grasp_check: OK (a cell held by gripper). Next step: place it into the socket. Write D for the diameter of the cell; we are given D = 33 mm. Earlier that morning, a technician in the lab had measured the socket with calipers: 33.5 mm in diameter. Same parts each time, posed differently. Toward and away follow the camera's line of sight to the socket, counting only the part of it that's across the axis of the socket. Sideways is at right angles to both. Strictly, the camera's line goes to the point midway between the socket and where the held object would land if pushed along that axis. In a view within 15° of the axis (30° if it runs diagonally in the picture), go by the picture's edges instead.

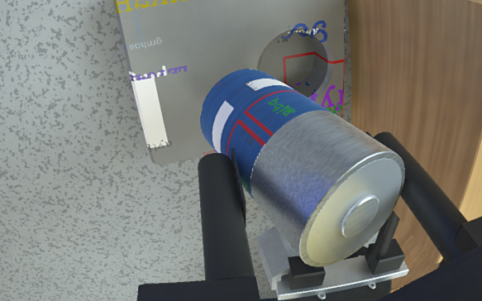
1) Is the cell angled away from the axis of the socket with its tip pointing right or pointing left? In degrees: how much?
12 degrees left
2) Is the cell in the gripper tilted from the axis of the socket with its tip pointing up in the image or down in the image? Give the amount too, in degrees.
2 degrees down
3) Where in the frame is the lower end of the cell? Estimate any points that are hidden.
(242, 112)

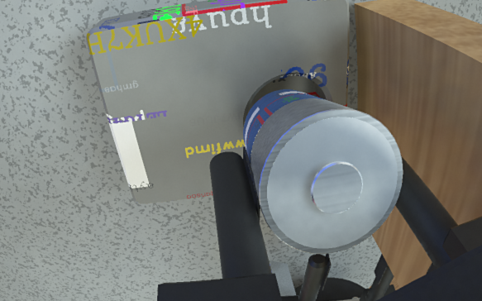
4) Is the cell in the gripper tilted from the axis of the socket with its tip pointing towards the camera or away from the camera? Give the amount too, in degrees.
20 degrees away
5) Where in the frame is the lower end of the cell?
(285, 132)

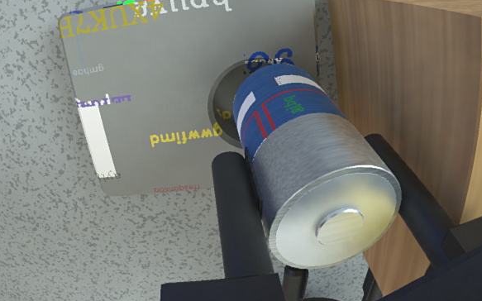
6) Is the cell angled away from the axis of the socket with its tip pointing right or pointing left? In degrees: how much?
1 degree left
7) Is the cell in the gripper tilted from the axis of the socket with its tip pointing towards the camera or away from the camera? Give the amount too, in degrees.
7 degrees towards
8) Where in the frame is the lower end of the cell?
(276, 105)

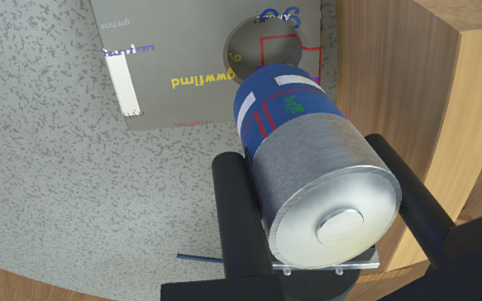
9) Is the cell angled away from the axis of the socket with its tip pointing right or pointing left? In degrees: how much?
6 degrees left
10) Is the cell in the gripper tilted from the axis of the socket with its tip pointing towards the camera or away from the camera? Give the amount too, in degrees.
7 degrees away
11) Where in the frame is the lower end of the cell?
(276, 105)

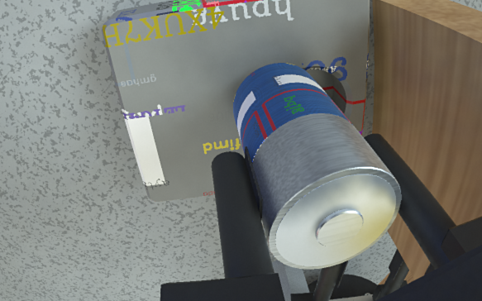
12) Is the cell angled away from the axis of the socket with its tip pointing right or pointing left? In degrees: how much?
0 degrees
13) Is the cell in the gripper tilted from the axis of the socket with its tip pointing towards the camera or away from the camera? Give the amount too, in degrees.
0 degrees
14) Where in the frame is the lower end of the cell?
(276, 104)

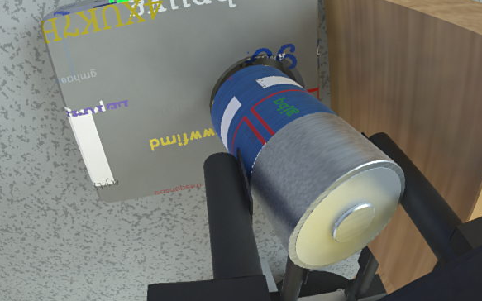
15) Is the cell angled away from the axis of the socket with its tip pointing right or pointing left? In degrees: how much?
5 degrees left
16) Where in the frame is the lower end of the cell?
(254, 107)

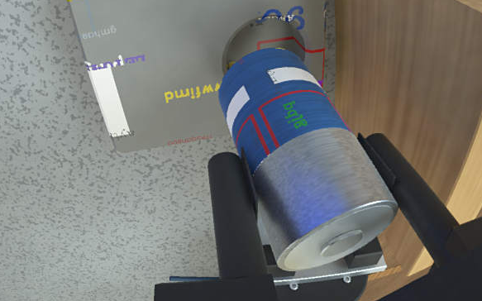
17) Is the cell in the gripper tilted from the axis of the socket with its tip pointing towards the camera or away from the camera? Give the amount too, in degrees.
10 degrees towards
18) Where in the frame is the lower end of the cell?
(263, 87)
